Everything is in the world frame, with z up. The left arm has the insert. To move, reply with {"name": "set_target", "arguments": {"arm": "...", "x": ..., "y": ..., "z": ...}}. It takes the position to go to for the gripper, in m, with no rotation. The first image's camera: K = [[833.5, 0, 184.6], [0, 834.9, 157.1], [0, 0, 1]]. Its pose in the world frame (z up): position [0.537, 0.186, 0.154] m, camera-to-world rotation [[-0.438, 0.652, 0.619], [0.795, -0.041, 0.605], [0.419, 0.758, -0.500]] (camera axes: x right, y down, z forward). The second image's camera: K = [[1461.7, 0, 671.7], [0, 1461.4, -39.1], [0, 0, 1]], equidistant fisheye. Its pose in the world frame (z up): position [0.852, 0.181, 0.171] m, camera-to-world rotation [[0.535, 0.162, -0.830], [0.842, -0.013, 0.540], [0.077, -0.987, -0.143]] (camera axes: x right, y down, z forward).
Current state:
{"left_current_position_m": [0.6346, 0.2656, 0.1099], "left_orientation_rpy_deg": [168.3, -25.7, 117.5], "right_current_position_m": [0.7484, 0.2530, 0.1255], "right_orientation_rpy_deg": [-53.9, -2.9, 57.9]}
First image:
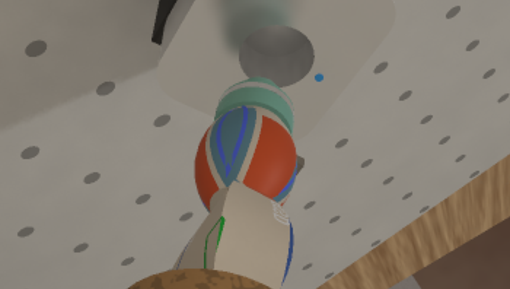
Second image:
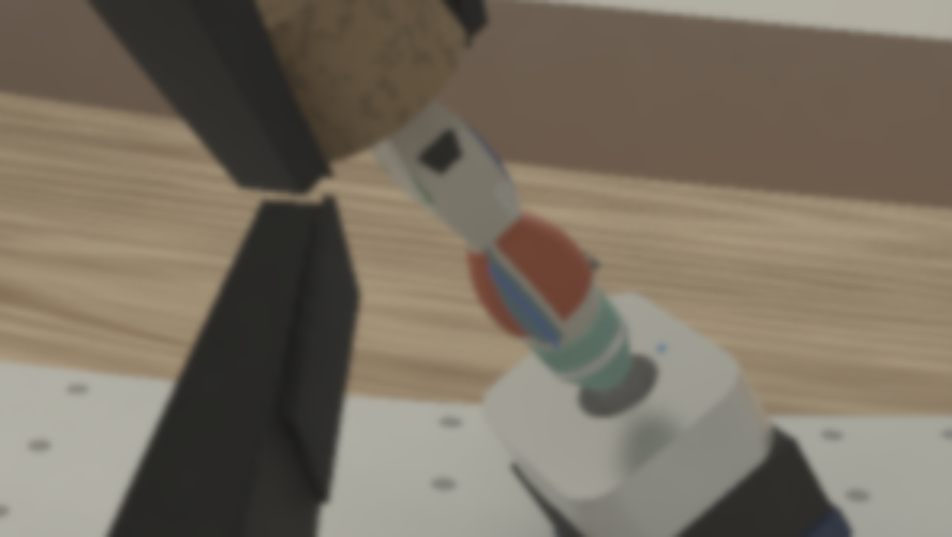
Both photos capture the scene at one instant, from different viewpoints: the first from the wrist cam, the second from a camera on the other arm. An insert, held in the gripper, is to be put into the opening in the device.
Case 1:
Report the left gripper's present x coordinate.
0.6346
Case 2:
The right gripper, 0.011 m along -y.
{"name": "set_target", "arguments": {"arm": "right", "x": 0.7484, "y": 0.2420, "z": 0.1255}}
